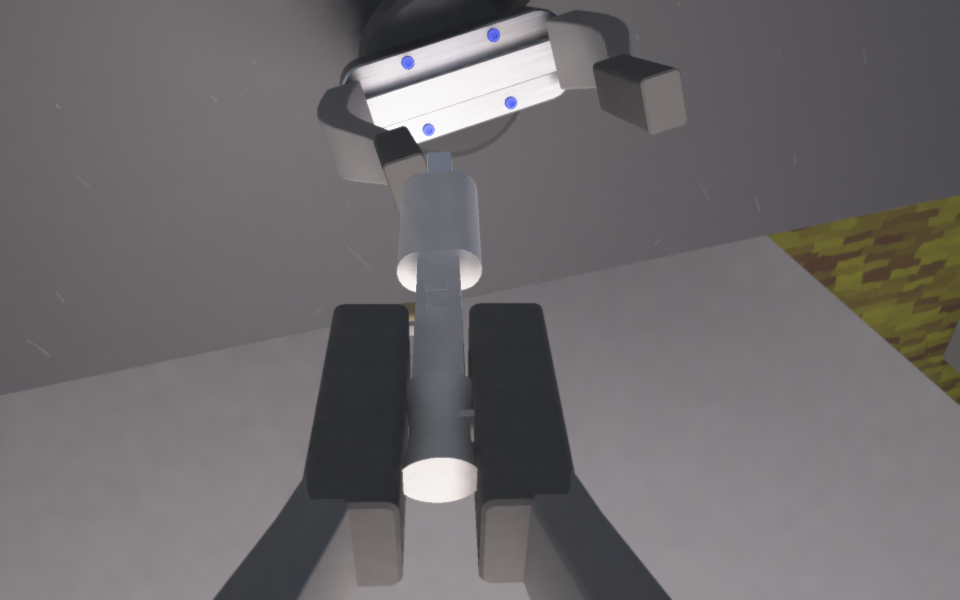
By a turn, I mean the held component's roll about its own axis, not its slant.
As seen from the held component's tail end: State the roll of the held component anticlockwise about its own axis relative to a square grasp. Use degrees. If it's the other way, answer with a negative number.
4
